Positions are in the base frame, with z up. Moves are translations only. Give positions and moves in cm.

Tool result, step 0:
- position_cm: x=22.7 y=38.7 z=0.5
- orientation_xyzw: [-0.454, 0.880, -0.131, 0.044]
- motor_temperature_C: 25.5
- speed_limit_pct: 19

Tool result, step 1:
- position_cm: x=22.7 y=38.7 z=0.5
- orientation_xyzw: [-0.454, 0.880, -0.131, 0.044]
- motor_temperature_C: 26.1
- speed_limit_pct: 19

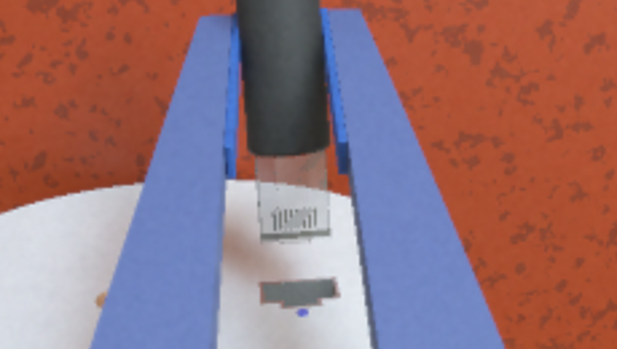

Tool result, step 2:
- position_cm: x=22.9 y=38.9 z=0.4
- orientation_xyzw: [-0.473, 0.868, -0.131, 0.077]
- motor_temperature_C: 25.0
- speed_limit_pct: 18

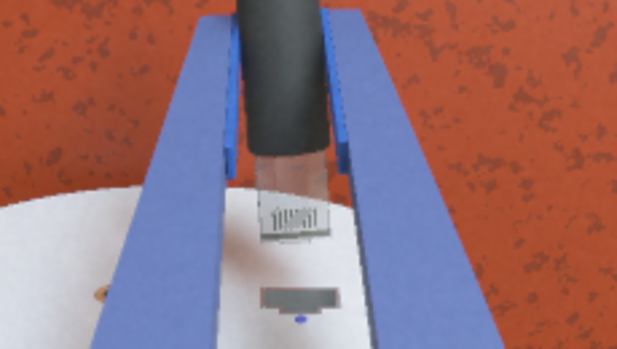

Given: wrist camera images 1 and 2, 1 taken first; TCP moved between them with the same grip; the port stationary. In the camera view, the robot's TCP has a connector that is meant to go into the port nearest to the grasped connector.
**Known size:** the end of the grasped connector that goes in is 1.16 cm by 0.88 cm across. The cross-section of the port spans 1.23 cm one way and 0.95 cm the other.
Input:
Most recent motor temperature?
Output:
25.0 C

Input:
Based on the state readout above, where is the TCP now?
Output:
x=22.9 y=38.9 z=0.4
